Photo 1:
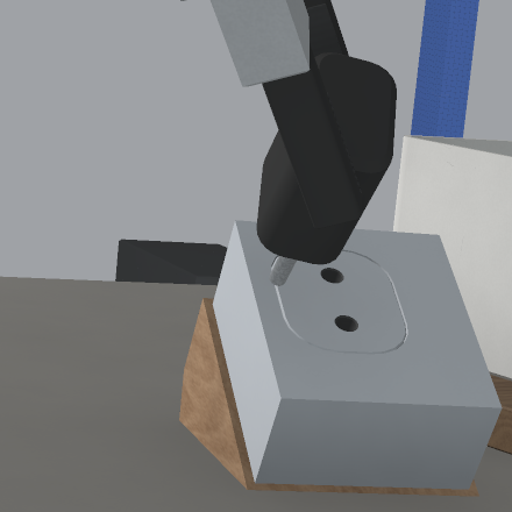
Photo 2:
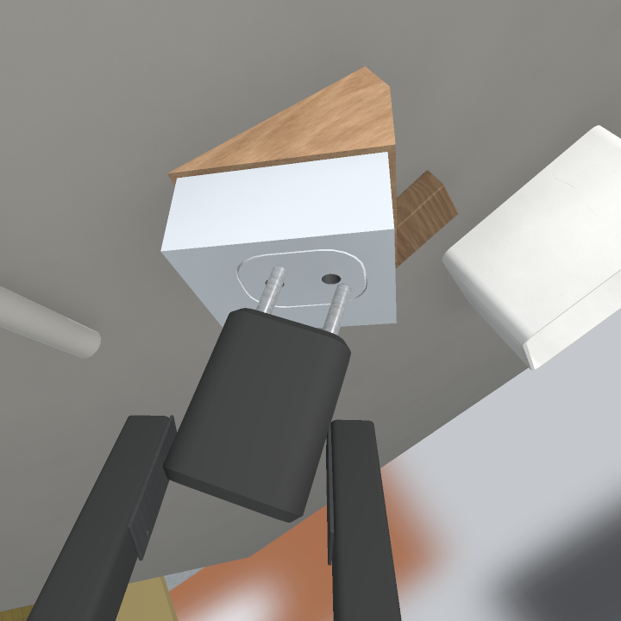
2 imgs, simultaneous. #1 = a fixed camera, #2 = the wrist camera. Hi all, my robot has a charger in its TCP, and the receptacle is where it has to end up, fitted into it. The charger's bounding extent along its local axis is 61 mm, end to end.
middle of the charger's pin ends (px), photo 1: (279, 249)
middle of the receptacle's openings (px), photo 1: (339, 299)
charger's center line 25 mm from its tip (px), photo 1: (308, 194)
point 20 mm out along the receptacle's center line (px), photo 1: (358, 239)
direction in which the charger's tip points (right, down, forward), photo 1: [-0.32, 0.48, 0.82]
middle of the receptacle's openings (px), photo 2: (302, 281)
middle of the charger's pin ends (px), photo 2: (312, 277)
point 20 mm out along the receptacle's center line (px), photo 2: (300, 336)
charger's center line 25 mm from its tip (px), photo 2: (283, 358)
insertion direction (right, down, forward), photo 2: [0.02, -0.88, 0.47]
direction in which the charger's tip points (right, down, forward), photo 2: [0.31, -0.87, 0.39]
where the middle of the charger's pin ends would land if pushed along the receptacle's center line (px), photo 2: (313, 249)
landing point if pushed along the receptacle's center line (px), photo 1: (271, 278)

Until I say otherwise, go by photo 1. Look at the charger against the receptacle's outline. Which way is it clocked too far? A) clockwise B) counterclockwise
A

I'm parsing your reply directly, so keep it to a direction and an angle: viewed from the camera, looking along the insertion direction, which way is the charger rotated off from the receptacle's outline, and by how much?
clockwise 11°

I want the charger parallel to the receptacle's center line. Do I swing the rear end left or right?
left

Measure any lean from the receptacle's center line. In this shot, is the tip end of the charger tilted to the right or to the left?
It's tilted to the left.

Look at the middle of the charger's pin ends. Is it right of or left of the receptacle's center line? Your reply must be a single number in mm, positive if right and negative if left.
-18.4

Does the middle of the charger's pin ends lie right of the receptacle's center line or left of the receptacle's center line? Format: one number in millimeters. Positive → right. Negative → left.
-18.4

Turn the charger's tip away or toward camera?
toward
